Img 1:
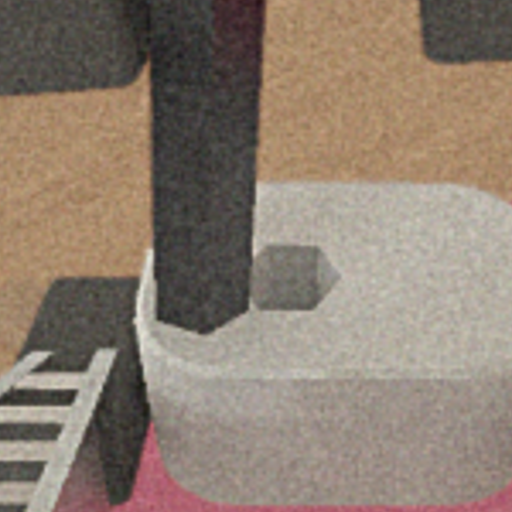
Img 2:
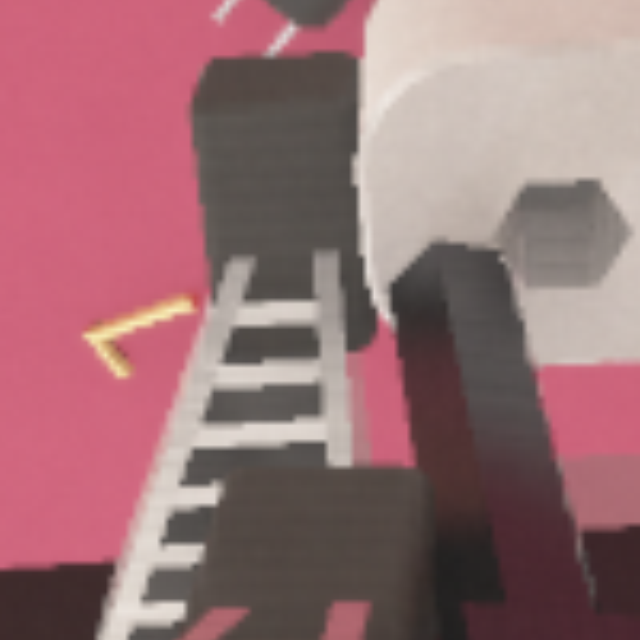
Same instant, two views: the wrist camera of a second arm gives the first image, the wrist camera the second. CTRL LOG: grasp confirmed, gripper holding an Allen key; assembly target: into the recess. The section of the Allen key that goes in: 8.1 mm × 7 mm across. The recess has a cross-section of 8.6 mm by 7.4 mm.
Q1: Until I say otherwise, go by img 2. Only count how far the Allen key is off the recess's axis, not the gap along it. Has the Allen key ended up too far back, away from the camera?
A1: Yes
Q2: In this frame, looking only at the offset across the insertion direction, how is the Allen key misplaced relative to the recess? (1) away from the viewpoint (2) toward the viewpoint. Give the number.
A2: 1
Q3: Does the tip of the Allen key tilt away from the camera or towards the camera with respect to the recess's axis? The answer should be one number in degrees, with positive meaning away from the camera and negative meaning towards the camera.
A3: 0
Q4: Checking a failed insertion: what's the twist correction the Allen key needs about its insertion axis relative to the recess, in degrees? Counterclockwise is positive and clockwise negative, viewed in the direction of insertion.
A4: 16°
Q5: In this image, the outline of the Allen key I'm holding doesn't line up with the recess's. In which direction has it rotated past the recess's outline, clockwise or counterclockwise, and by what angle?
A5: Clockwise, 16°.
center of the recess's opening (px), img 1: (288, 276)
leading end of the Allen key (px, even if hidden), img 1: (199, 300)
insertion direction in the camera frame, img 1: [-0.01, 0.83, 0.56]
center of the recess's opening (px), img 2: (562, 235)
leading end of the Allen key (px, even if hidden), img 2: (452, 290)
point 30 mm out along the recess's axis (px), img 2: (605, 576)
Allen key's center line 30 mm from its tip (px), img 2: (525, 638)
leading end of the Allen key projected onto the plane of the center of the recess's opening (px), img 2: (452, 285)
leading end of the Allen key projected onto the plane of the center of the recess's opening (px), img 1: (200, 304)
